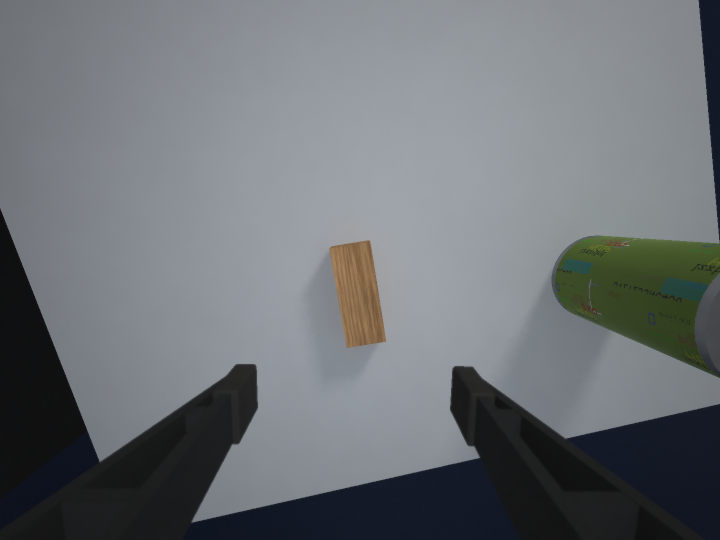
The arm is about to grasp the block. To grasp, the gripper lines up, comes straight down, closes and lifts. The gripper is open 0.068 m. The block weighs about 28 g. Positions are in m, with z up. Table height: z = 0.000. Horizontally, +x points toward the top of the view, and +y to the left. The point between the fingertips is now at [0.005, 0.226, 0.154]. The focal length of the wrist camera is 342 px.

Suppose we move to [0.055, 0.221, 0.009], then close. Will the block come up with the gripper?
No

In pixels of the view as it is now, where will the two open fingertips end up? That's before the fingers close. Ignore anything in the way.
[317, 230] and [407, 232]

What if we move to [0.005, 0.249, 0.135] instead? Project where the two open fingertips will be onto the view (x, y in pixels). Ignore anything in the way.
[215, 363] and [382, 365]

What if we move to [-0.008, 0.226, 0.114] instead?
[283, 371] and [426, 373]

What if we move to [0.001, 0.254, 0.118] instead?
[220, 355] and [368, 357]

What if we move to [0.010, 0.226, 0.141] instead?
[266, 358] and [442, 359]

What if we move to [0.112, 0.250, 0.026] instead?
[269, 145] and [370, 146]

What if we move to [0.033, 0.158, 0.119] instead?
[431, 286] and [583, 288]

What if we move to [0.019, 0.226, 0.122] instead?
[277, 319] and [432, 321]

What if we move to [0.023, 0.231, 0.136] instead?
[254, 321] and [426, 323]
